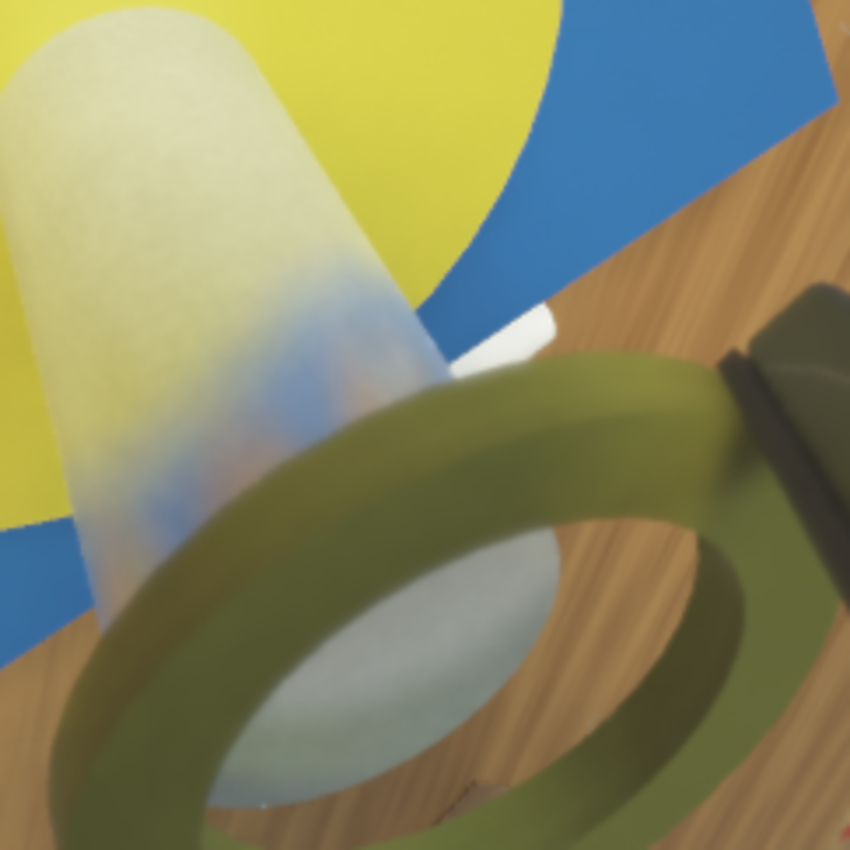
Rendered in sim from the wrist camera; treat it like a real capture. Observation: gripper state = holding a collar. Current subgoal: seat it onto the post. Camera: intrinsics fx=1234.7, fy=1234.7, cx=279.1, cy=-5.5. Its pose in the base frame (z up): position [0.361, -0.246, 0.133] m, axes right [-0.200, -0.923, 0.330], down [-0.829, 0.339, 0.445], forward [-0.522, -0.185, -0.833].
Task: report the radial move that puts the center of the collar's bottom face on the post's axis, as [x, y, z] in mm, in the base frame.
[1.6, 4.7, 0.0]

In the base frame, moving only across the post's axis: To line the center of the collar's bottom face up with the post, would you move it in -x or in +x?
+x

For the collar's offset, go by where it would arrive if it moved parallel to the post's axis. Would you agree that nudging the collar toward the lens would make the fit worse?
No

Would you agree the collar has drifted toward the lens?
No
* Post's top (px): (353, 652)
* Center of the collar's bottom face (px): (453, 665)
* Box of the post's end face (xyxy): [126, 478, 559, 807]
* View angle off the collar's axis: 62°
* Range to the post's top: 7.6 cm
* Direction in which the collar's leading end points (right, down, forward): [-0.33, -0.44, 0.83]
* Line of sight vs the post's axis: 59°
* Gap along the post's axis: 2 mm
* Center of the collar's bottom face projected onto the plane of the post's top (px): (435, 630)
